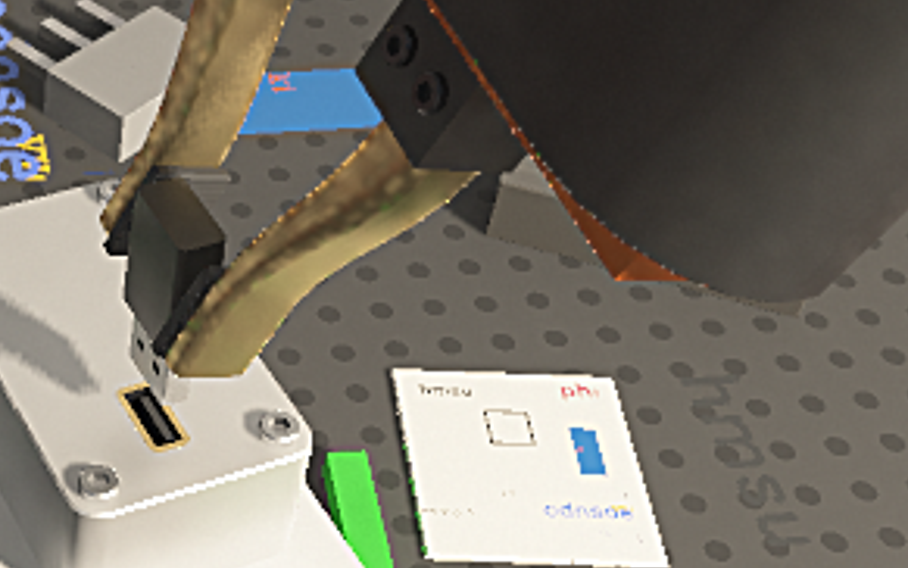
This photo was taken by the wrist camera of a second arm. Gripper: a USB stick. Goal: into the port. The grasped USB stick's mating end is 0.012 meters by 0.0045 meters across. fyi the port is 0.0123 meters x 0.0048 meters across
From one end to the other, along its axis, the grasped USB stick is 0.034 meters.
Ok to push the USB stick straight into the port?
Yes. It's lined up and straight, so push it straight in.

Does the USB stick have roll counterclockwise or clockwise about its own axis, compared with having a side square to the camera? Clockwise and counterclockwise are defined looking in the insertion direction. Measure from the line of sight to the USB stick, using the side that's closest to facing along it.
Counterclockwise

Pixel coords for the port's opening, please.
(152, 416)

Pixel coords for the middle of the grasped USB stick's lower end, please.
(157, 377)

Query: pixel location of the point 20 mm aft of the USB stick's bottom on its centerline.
(170, 285)

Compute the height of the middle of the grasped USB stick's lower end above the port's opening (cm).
0.91

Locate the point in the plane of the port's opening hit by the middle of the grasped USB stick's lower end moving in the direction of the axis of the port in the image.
(152, 416)

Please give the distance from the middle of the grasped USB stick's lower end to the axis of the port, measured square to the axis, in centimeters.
0.00
